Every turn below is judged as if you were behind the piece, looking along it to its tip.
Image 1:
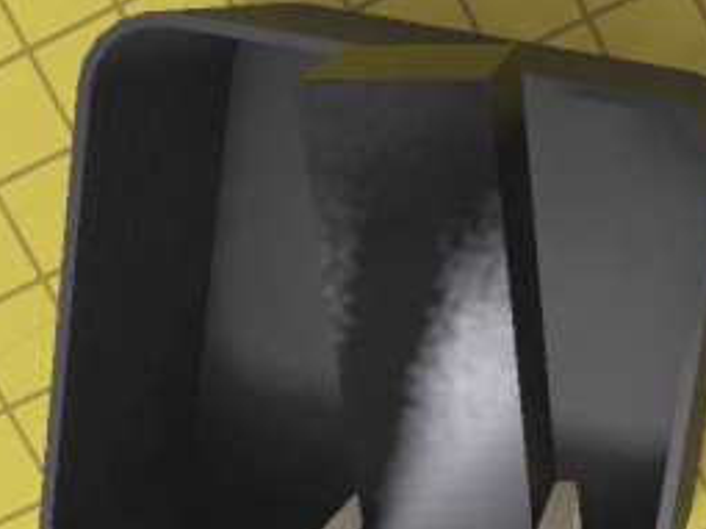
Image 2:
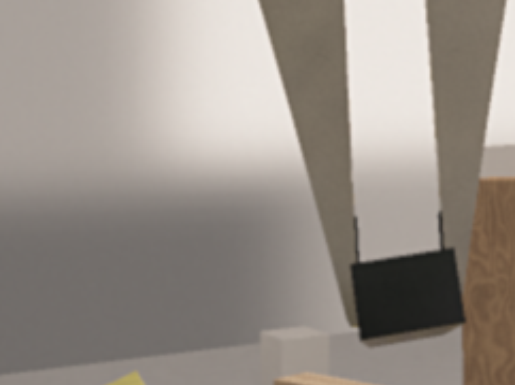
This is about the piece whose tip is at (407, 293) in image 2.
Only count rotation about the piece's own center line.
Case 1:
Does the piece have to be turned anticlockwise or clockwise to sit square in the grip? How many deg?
Anticlockwise, 5°
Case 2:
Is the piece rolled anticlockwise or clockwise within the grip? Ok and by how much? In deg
Clockwise, 5°
